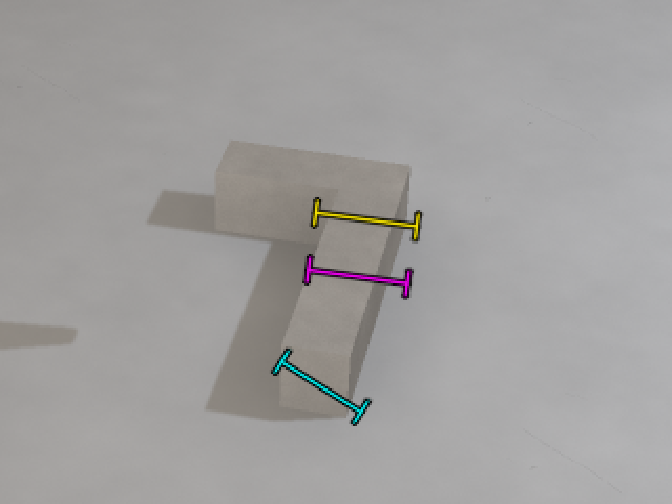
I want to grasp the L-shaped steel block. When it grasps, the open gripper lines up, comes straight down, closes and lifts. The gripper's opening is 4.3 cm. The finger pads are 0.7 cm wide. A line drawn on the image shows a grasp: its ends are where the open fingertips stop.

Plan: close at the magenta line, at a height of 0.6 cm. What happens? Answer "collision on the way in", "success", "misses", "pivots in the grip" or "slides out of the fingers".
success
